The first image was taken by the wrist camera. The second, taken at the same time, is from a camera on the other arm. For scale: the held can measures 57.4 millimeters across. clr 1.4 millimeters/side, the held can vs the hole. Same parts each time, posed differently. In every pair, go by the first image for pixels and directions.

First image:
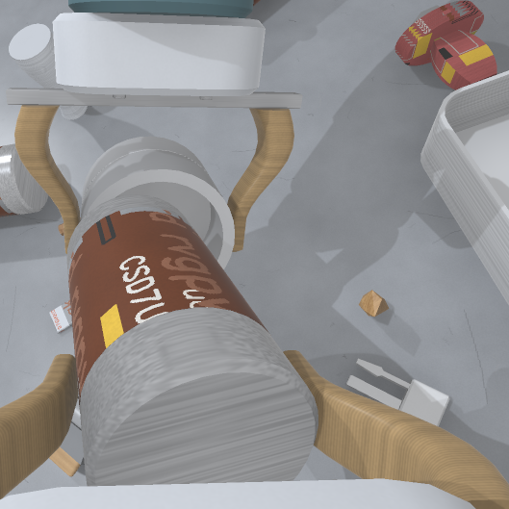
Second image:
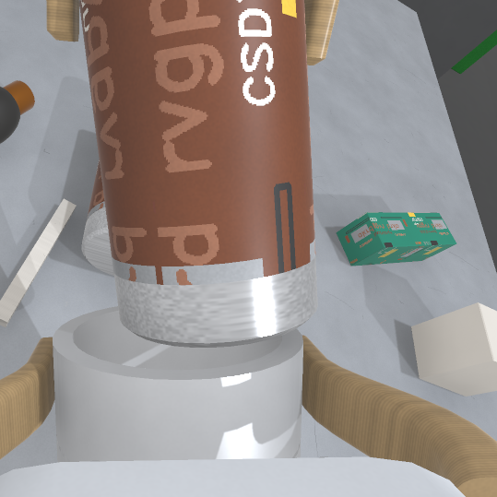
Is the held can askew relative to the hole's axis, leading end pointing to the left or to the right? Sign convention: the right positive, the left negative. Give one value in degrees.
-6

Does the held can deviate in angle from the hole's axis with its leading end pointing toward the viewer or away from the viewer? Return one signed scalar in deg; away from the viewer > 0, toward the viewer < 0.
2

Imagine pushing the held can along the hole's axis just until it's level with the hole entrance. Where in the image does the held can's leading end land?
(131, 249)

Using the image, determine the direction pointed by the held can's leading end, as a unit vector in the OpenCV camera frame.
[-0.22, -0.44, 0.87]

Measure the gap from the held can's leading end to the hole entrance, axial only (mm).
4.8

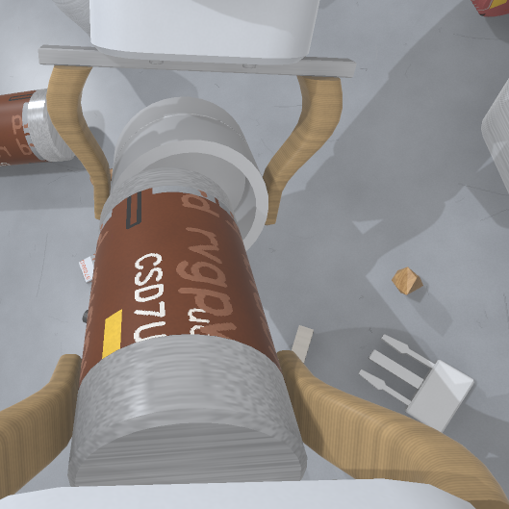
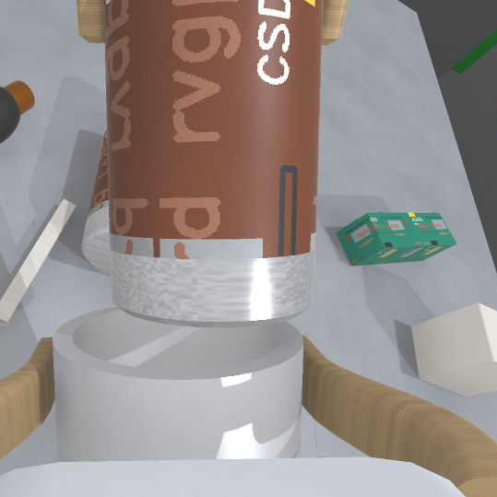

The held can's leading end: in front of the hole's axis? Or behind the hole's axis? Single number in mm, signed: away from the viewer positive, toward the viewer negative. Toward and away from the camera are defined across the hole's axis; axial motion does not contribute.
-1.7

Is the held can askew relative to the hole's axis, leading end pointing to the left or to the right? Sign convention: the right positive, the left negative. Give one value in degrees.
0

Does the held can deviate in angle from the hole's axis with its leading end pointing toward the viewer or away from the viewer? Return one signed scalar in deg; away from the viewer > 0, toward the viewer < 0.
0

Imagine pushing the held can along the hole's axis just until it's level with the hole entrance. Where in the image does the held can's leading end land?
(166, 214)

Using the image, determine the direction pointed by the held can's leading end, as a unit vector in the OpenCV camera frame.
[-0.03, -0.61, 0.79]

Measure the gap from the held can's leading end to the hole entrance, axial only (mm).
8.5

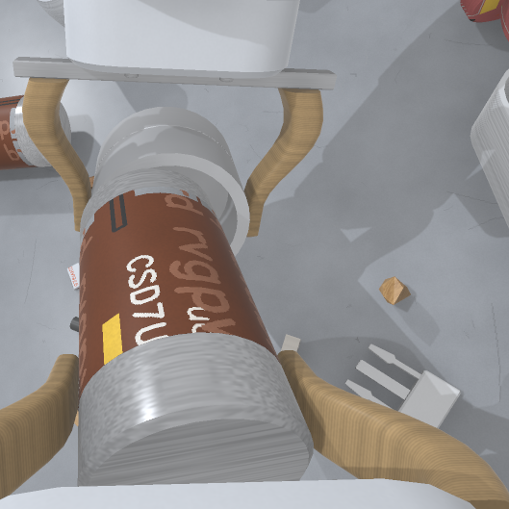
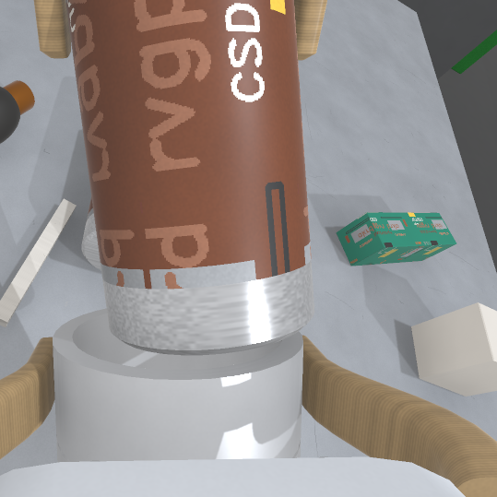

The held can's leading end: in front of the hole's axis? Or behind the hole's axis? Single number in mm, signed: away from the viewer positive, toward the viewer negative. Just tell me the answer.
-3.6

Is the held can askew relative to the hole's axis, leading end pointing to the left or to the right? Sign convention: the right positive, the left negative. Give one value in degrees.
-6

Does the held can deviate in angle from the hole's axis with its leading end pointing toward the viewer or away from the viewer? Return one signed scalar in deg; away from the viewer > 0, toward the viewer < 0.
0

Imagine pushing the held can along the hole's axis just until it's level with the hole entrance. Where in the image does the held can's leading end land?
(147, 221)

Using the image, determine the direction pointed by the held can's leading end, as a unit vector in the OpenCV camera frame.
[-0.13, -0.60, 0.79]

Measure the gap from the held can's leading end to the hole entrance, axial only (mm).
3.8

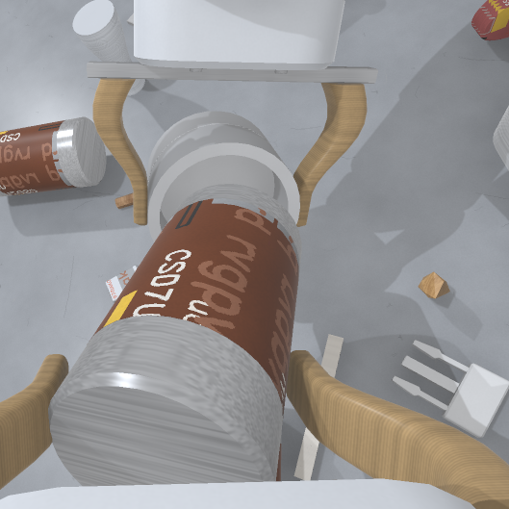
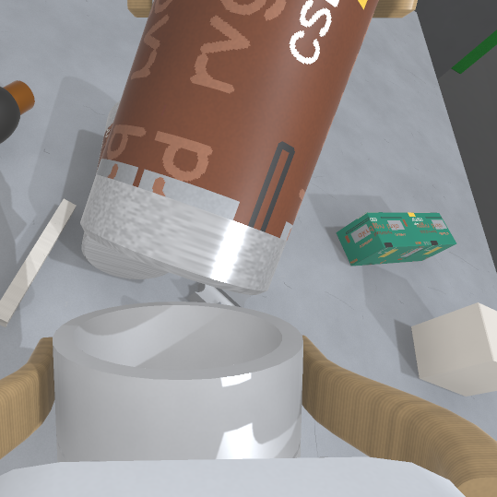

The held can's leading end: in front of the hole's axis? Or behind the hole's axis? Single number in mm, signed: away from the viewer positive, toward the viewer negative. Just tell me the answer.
2.8

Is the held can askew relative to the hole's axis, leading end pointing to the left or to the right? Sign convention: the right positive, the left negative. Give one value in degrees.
19

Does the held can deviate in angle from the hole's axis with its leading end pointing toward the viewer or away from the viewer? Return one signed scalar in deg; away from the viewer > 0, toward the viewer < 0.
7

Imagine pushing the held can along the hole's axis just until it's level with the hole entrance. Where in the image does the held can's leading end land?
(225, 221)

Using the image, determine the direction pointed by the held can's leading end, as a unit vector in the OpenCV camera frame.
[0.31, -0.50, 0.81]

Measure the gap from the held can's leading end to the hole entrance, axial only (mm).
20.4
